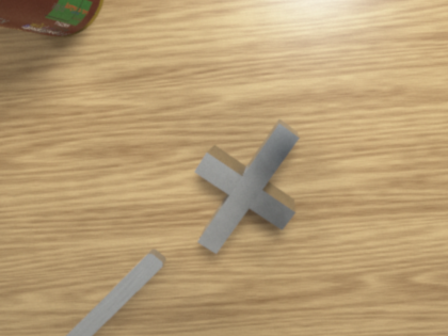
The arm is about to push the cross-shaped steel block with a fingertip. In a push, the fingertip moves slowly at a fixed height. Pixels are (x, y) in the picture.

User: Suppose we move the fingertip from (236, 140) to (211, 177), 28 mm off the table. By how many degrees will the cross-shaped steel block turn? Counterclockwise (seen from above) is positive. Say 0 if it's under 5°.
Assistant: 24
